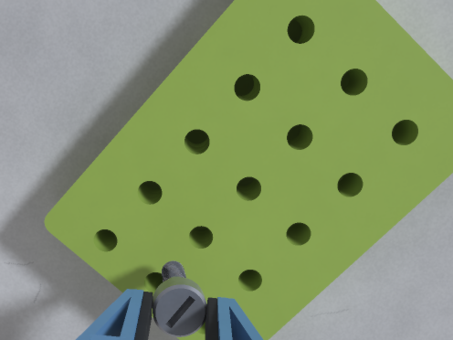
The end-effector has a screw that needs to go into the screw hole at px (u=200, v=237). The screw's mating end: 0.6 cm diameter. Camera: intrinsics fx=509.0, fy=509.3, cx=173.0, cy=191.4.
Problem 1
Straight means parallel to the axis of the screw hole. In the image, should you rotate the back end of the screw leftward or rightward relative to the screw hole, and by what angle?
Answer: Leftward, 6°

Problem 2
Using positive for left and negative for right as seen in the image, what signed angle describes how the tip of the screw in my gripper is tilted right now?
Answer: 6°

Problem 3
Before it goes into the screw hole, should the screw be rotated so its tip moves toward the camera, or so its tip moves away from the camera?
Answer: It should be rotated so its tip moves toward the camera.

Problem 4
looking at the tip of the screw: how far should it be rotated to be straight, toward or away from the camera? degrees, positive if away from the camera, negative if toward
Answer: -7°

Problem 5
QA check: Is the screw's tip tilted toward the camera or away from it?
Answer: The tip is tilted 7° away from the camera.

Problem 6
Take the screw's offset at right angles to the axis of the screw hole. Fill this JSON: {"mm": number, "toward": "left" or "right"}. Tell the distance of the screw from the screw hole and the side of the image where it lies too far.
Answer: {"mm": 6.8, "toward": "left"}

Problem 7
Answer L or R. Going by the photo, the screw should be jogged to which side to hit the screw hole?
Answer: R

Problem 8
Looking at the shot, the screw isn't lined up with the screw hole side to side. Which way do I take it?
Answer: Right

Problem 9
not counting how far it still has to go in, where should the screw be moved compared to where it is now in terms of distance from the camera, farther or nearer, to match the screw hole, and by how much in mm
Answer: nearer, 7.2 mm

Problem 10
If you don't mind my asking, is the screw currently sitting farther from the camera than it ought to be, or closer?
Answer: farther

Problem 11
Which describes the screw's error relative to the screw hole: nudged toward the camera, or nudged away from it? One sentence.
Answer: It's nudged away from the camera.
